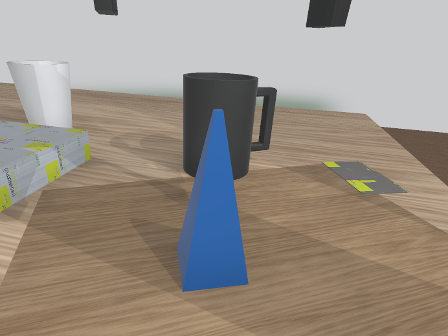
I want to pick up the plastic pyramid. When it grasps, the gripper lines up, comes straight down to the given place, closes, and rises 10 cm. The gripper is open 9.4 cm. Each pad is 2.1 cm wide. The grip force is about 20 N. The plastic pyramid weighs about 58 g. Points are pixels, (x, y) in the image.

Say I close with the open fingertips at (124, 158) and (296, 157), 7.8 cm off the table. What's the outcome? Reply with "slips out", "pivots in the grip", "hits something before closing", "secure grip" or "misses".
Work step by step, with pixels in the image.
Way in: clear.
The fingers overlap it by 2.5 cm from their tips.
Width at the pads: 1.3 cm
Once gripped, the pads press on it about 10° from head-on.
Weight: about 58 g
Center of mass: (211, 229), 0.0 cm horizontally from the middle of where it's gripped
The pads can hold that.
Answer: secure grip
